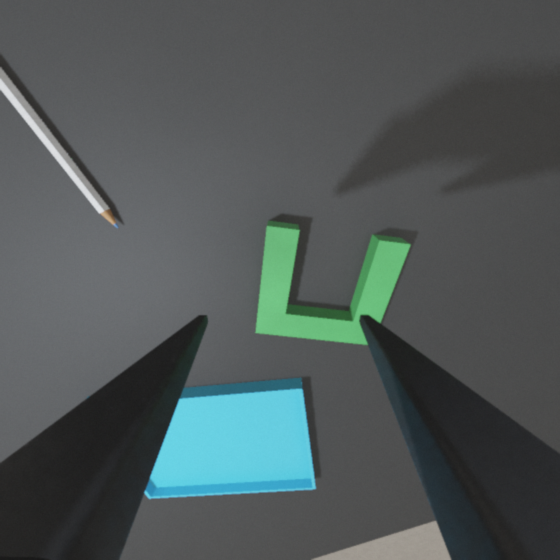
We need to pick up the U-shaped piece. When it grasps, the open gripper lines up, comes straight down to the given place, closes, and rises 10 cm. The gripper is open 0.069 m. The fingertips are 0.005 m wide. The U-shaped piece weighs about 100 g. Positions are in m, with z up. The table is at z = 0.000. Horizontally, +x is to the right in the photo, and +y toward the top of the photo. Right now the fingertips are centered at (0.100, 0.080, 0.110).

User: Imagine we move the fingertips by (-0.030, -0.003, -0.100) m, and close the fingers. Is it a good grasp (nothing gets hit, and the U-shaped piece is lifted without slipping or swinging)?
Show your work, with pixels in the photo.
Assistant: Open fingertips: (205, 249) and (288, 248)
Their height above the table: 0.010 m
Way in: a finger hits the U-shaped piece at (289, 253).
Answer: No

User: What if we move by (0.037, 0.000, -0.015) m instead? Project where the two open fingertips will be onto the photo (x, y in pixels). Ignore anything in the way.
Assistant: (288, 301) and (424, 300)

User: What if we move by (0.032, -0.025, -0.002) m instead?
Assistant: (278, 356) and (414, 356)
